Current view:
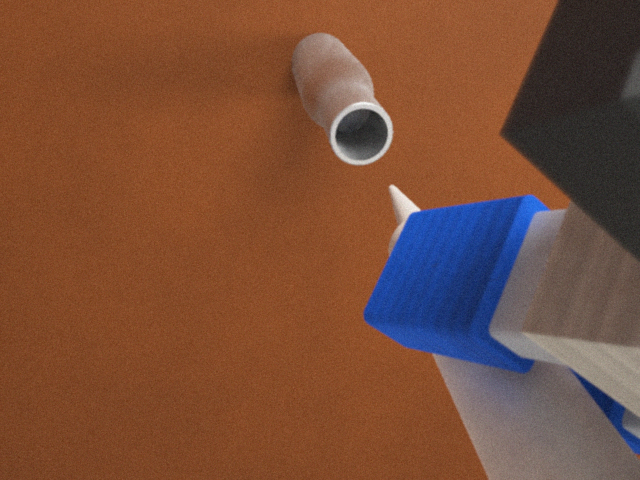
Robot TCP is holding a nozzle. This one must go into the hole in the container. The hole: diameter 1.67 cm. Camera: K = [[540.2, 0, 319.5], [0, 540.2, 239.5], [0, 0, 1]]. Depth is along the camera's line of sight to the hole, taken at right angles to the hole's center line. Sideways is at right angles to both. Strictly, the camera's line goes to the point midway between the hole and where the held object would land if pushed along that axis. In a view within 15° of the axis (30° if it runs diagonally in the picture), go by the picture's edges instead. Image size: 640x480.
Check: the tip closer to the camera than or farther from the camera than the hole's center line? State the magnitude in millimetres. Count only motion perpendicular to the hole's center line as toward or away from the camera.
3.3 mm farther
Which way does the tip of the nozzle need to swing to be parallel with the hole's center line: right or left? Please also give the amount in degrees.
0°
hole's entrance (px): [361, 135]
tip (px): [391, 188]
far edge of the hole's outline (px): [374, 156]
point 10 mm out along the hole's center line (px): [367, 145]
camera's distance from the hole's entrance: 17.2 cm
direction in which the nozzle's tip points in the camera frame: [-0.11, -0.47, 0.88]
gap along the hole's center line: 36.2 mm
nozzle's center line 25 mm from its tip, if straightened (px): [417, 233]
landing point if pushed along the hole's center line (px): [366, 143]
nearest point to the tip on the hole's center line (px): [386, 178]
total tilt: 0°
